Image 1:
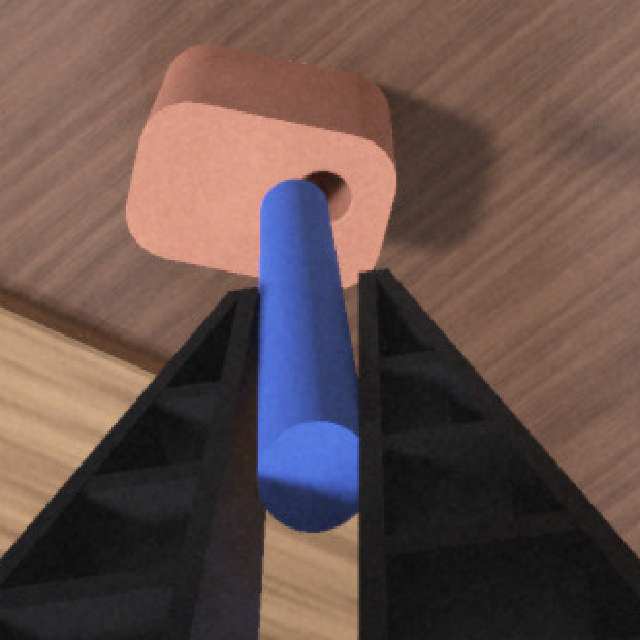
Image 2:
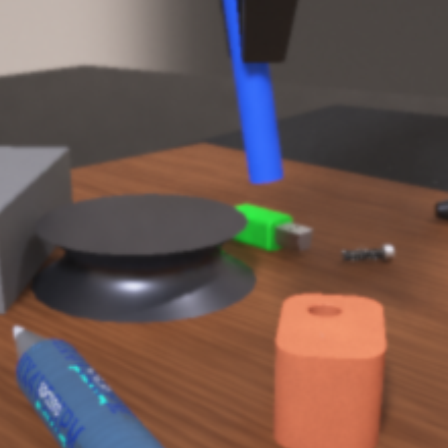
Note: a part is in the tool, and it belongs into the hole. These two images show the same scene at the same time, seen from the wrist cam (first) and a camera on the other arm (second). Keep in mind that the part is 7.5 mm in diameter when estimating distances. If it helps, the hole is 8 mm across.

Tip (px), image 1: [294, 212]
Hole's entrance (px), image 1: [323, 198]
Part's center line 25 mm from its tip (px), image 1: [302, 308]
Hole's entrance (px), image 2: [324, 309]
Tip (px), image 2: [266, 178]
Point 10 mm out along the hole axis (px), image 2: [326, 270]
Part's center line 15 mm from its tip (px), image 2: [257, 109]
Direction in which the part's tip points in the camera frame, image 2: [0.15, 0.93, 0.34]
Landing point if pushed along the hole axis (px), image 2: [264, 315]
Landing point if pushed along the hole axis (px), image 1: [304, 97]

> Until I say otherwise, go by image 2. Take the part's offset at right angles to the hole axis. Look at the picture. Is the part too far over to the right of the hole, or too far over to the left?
left

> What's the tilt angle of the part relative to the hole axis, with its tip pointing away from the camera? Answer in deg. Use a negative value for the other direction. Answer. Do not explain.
-2.3

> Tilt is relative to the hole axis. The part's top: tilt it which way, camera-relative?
Toward the camera.

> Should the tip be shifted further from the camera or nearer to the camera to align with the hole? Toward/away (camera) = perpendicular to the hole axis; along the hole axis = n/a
Further

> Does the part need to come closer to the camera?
No.

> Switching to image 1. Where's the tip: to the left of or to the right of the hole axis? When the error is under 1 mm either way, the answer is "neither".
Left

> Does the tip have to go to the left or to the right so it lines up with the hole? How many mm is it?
3.4 mm right
